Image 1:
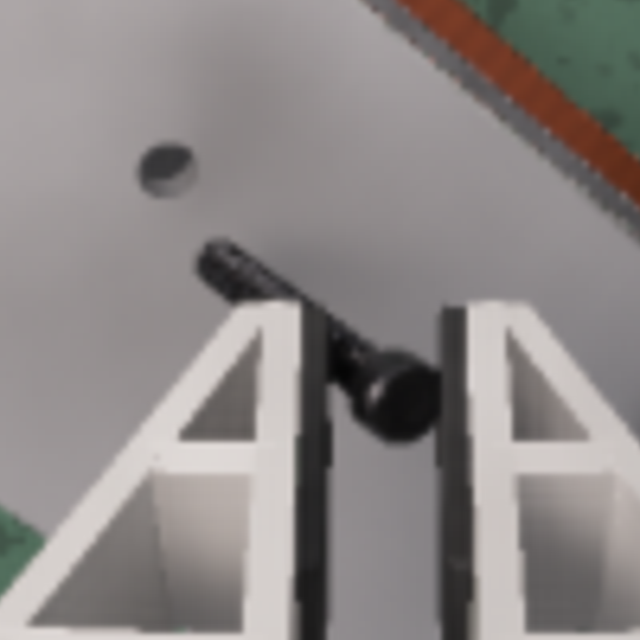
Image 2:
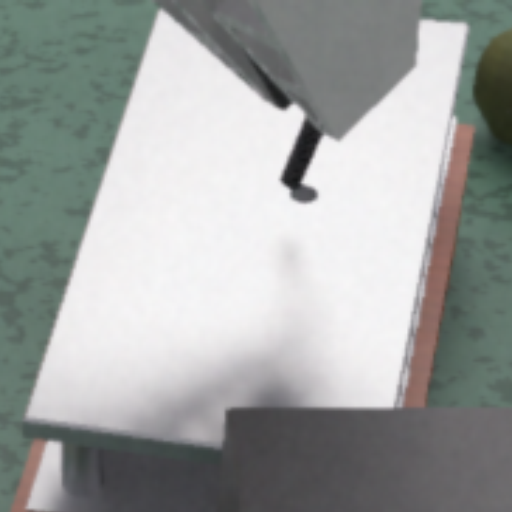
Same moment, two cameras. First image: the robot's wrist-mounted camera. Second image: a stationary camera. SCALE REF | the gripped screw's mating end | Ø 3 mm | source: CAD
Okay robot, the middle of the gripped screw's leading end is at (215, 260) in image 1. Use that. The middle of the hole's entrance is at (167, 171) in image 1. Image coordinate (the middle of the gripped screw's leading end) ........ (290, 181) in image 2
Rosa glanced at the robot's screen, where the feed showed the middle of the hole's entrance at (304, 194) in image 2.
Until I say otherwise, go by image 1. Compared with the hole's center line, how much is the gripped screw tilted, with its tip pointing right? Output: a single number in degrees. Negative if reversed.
-16

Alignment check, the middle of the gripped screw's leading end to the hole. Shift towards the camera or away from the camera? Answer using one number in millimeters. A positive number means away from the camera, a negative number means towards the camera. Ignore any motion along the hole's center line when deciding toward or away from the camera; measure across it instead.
-4.2
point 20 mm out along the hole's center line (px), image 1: (217, 319)
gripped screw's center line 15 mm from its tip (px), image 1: (332, 349)
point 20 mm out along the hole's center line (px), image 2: (315, 54)
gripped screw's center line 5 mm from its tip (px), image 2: (302, 153)
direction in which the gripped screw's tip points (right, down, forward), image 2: [-0.12, 0.45, 0.89]
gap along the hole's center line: 5.1 mm
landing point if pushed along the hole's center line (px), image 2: (288, 215)
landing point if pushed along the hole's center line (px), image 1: (203, 225)

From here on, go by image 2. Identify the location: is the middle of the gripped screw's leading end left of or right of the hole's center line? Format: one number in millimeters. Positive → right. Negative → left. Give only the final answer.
-1.7

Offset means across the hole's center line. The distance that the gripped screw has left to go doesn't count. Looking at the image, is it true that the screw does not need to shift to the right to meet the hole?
No

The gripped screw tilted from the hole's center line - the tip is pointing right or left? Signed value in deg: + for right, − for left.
-13
